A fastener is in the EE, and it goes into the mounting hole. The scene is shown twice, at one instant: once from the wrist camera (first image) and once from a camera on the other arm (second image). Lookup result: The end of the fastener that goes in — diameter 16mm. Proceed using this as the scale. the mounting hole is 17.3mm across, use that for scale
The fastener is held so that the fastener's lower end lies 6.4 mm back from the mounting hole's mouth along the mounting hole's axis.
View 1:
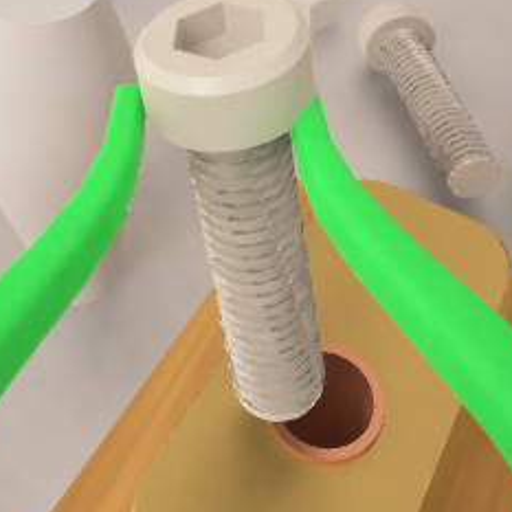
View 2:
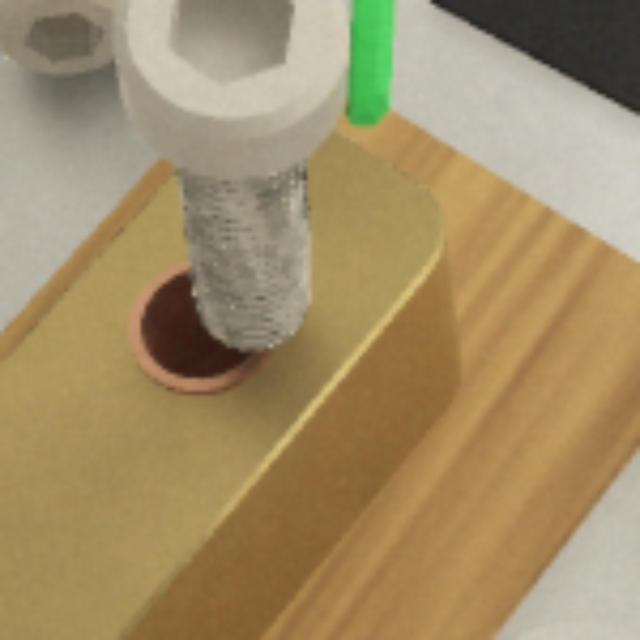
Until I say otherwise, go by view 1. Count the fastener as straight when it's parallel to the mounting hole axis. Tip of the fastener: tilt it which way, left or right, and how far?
8° to the left

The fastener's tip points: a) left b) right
b

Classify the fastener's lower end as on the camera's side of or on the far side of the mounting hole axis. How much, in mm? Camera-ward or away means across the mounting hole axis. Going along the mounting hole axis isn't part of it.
camera's side, 1.7 mm

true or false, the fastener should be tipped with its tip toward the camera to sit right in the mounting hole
false

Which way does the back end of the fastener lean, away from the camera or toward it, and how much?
Away from the camera, 3 degrees.

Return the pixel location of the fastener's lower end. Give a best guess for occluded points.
(279, 380)

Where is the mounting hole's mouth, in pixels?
(324, 397)

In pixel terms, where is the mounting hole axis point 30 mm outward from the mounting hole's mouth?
(331, 283)

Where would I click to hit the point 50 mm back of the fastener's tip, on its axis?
(240, 151)

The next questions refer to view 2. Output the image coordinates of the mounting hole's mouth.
(202, 323)

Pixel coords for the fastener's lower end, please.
(252, 299)

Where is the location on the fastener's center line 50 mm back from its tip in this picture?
(238, 124)

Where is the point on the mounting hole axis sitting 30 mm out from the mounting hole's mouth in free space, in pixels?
(161, 212)

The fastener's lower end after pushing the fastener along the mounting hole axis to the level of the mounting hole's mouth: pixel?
(259, 320)

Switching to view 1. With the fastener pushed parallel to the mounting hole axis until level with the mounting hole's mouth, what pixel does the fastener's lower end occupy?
(279, 402)
